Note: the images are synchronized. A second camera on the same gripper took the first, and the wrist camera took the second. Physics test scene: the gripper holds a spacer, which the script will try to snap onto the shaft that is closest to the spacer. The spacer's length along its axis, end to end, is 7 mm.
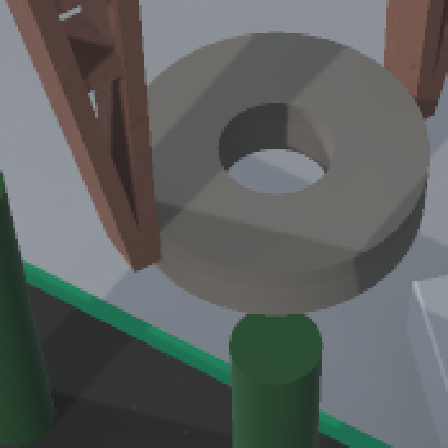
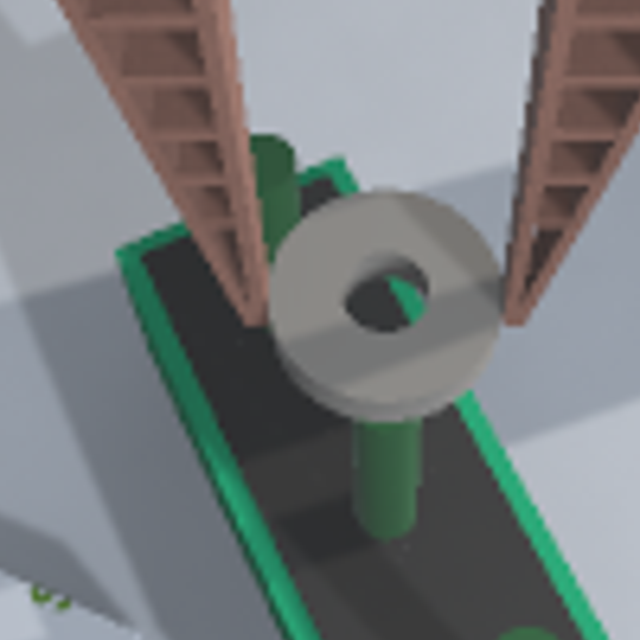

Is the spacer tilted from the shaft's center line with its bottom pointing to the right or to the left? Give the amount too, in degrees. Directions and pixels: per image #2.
0°
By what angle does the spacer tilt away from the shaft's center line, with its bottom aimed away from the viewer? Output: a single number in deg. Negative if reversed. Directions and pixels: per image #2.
0
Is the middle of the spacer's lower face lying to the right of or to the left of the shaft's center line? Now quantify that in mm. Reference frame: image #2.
0 mm
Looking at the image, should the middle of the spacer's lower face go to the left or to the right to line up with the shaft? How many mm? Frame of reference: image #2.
0 mm
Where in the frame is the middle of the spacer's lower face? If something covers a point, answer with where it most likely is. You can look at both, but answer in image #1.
(276, 193)
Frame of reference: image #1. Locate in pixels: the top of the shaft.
(276, 344)
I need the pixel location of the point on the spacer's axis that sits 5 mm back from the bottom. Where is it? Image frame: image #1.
(276, 161)
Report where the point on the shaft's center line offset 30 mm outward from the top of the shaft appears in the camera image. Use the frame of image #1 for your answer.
(276, 183)
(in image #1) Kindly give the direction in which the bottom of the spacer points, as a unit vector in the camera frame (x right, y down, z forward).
[0.00, 0.51, 0.86]
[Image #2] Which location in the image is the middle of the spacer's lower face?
(385, 316)
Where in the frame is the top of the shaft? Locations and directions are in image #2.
(385, 396)
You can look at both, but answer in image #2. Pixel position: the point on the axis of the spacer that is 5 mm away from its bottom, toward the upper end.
(385, 299)
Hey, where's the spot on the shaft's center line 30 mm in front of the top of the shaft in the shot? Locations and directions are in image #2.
(384, 310)
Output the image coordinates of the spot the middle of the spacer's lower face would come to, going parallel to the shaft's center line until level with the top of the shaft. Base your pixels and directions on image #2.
(386, 397)
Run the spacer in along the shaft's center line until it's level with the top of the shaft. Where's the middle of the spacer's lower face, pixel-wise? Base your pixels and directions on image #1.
(275, 344)
